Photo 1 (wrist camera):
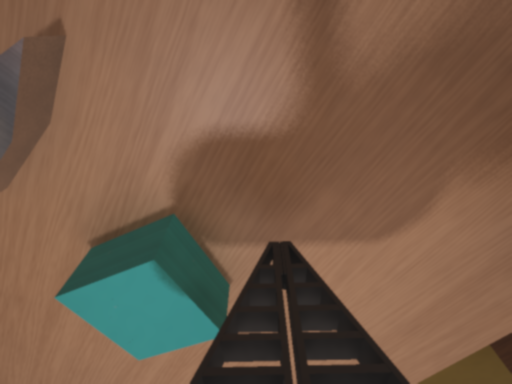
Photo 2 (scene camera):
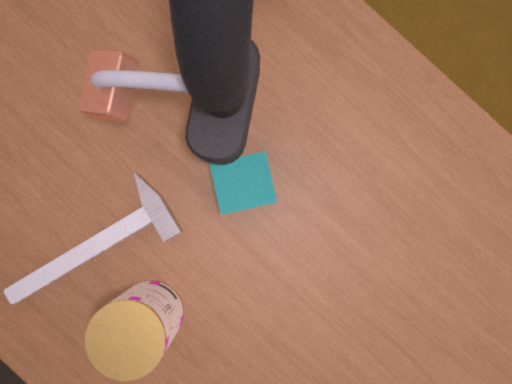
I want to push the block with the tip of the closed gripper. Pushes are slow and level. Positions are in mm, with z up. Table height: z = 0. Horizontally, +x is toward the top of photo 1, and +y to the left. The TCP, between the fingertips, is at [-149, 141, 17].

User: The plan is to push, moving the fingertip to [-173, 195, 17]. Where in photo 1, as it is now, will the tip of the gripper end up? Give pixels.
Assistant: [178, 282]

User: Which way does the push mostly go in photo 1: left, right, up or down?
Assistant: left

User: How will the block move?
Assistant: It slides along with almost no turn.

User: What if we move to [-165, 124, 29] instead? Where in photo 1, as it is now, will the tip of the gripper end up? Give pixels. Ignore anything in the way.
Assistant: [313, 290]

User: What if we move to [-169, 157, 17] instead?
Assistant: [247, 277]
